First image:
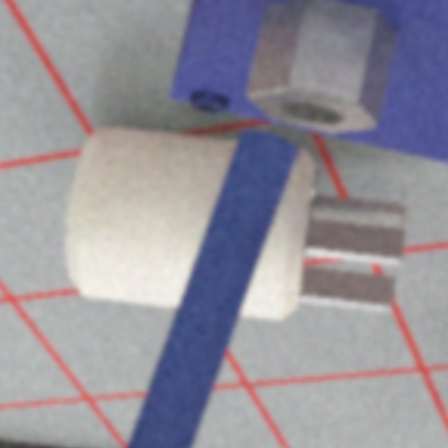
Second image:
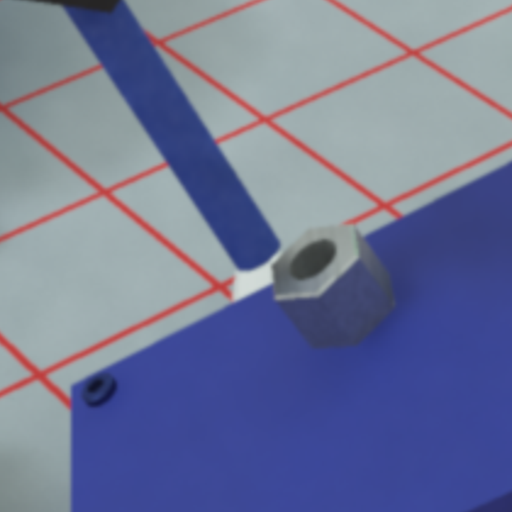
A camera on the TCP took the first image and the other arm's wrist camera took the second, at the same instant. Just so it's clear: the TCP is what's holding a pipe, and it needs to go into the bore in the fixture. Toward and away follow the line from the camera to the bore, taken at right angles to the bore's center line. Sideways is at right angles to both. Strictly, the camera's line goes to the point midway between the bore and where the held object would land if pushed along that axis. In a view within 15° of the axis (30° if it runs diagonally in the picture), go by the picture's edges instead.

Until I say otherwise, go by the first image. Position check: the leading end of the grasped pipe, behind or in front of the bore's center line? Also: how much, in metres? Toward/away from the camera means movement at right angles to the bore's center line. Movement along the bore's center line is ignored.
0.006 m behind

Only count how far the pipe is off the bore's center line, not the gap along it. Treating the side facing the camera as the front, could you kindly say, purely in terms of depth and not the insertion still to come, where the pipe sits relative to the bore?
Behind it

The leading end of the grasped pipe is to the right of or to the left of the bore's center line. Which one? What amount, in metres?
0.004 m left

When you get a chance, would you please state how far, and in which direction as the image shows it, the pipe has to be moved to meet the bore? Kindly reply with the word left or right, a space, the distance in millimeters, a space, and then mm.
right 4 mm

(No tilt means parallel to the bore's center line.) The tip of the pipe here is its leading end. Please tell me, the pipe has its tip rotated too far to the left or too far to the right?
Too far to the right.

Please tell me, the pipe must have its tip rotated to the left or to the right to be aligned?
To the left.

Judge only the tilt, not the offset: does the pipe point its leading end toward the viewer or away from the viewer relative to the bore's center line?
Away

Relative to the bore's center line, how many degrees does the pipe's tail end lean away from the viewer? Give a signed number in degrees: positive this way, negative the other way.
-2
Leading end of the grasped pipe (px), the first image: [269, 142]
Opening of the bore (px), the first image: [311, 113]
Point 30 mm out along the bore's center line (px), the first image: [254, 373]
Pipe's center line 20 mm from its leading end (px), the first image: [211, 302]
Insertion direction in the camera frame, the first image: [0.22, -0.97, 0.07]
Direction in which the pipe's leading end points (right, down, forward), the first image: [0.34, -0.93, 0.10]
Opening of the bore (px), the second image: [312, 259]
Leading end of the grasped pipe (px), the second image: [258, 255]
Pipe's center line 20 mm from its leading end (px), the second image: [183, 141]
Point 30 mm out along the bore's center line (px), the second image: [196, 101]
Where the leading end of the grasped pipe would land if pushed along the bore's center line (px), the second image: [267, 267]
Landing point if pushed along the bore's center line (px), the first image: [274, 121]
